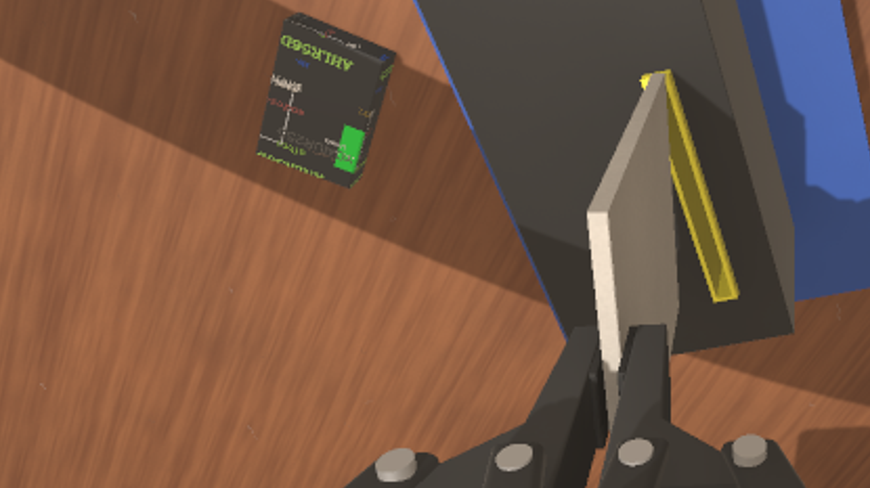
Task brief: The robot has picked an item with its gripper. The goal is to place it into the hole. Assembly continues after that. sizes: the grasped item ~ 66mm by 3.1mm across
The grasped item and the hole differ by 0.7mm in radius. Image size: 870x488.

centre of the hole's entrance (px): (692, 197)
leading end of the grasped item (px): (666, 196)
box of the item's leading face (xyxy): [652, 72, 679, 306]
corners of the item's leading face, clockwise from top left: (652, 72), (665, 72), (679, 305), (667, 306)
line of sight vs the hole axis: 30.3°
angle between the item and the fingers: 0.0°
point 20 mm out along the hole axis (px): (683, 237)
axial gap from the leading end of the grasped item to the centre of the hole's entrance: 5 mm
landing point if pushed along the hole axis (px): (669, 186)
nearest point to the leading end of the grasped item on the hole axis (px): (690, 208)
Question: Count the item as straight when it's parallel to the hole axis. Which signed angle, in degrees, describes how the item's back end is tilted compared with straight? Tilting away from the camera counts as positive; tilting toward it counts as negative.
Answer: -6.2°
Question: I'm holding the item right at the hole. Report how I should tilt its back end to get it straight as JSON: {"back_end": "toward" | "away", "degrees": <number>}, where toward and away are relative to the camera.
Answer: {"back_end": "away", "degrees": 6.2}
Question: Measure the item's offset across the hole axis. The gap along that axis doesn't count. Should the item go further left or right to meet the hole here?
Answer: right
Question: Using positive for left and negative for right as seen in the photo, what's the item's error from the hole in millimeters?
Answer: +7 mm
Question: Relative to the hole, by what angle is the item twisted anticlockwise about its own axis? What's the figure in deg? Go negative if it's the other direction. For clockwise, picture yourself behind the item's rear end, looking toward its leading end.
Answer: -12.5
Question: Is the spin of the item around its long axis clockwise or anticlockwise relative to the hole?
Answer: clockwise
